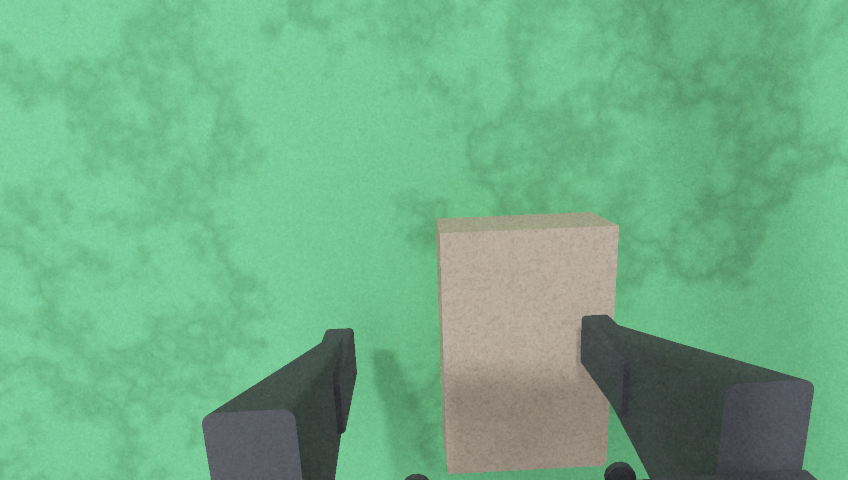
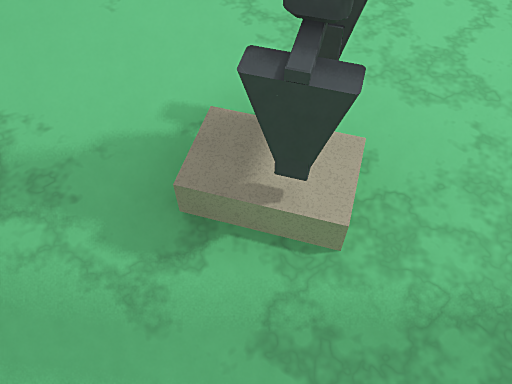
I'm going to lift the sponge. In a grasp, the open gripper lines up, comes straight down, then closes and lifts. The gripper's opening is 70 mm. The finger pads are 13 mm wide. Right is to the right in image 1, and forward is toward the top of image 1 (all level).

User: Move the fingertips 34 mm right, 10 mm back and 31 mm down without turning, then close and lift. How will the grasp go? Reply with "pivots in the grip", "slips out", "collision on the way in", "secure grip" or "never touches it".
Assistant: collision on the way in
